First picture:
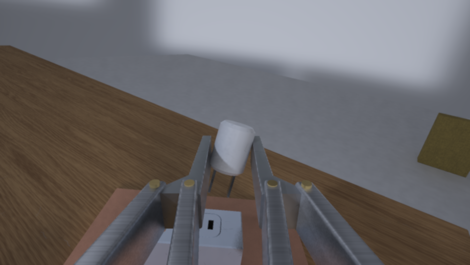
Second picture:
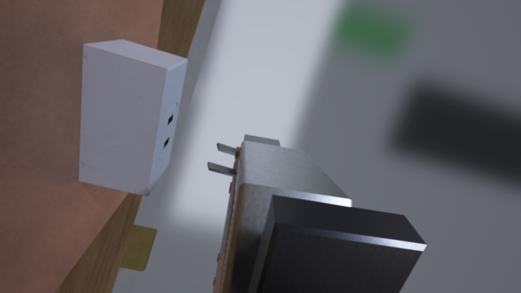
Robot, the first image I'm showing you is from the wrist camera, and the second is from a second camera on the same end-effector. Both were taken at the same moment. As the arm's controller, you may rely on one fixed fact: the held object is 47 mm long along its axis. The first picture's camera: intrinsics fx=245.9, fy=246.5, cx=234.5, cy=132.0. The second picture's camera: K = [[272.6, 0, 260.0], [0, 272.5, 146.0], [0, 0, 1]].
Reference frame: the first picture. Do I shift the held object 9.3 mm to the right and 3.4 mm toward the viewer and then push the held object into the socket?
No. That move goes the wrong way. Tilt the held object's tail end 11 degrees to the left and 15 degrees toward the viewer, pivoting on its tip. Move the held object 9.3 mm to the left and 3.4 mm toward the viewer. Then guide it straight in.
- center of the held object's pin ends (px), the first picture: (218, 193)
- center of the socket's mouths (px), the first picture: (201, 223)
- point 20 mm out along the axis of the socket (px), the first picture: (203, 200)
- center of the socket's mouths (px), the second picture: (168, 131)
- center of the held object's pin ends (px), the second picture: (212, 156)
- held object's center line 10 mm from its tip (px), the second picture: (229, 161)
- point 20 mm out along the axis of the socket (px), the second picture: (208, 141)
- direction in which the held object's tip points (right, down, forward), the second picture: [-0.85, -0.29, -0.43]
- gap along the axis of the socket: 23.8 mm
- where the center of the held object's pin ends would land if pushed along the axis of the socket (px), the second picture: (167, 144)
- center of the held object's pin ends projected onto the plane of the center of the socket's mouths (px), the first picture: (215, 221)
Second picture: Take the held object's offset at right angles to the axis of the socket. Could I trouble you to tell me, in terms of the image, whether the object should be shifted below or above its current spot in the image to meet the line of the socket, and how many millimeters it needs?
Above, 6.7 mm
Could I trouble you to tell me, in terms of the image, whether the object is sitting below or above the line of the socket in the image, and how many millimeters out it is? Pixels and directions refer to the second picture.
Below, 6.7 mm
